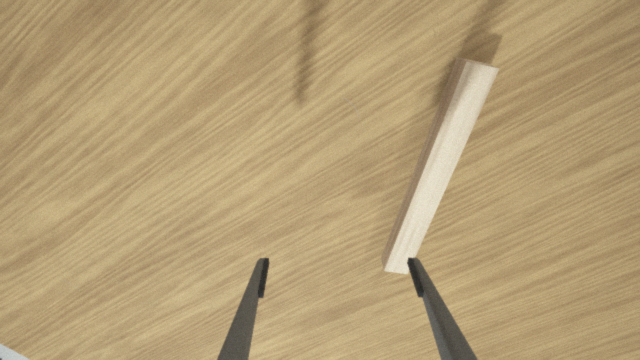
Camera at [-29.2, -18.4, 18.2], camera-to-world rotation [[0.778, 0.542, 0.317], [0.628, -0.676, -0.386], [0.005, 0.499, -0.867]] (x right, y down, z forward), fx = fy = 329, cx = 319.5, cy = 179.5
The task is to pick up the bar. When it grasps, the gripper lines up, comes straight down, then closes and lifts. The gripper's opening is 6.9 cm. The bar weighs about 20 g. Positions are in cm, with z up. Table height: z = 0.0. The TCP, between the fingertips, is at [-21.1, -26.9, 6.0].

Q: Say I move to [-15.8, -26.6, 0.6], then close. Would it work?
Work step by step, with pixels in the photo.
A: Open fingertips: [345, 238] and [445, 238]
Their height above the table: 0.6 cm
Way in: clear.
The fingers overlap it by 0.7 cm from their tips.
Width at the pads: 1.8 cm
Once gripped, the pads press on it about 15° from head-on.
Weight: about 20 g
Center of mass: [428, 181], 4.6 cm horizontally from the middle of where it's gripped
The pads can hold that.
Answer: Yes.

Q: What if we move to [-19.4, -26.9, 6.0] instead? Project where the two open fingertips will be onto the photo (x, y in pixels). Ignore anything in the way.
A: [296, 276] and [430, 276]

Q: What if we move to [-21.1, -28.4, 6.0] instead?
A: [252, 277] and [386, 276]
